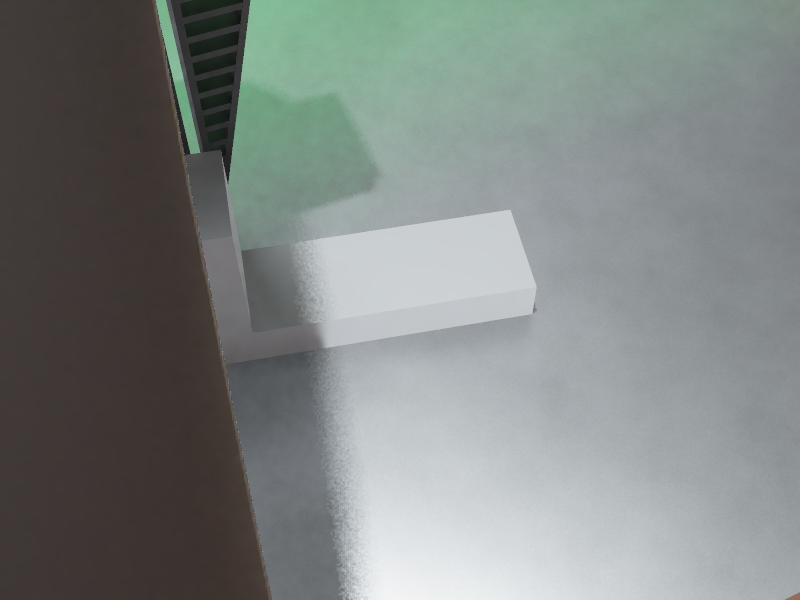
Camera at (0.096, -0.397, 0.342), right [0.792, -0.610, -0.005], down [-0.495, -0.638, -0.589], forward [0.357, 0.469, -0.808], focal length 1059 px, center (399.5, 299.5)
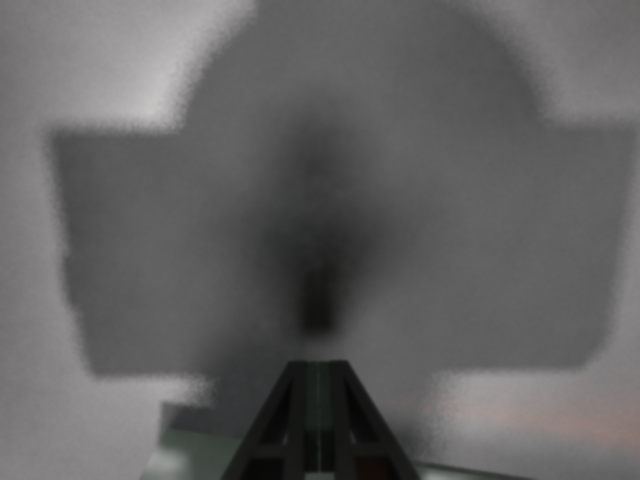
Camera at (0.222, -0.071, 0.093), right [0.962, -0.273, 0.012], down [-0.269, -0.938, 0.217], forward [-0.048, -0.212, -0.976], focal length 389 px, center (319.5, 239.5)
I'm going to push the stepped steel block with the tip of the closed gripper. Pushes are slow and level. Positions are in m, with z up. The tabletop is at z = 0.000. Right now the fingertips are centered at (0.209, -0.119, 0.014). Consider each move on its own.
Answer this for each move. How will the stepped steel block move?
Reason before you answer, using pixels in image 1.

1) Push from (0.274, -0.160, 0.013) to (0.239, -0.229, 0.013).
Center of mass: (253, 274)
Path: (393, 190) to (433, 342)
Looking along the push, its line passes 0.062 m left of the center of mass.
Pushing on the left turns it clockwise.
Answer: It slides, and turns clockwise by about 35° (seen from above).

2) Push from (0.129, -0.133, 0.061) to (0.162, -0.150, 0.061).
Center of mass: (253, 274)
Path: (7, 244) to (117, 228)
Looking along the push, its line passes 0.002 m left of the center of mass.
That leaves almost no lever to turn it.
Answer: It slides along with almost no turn.
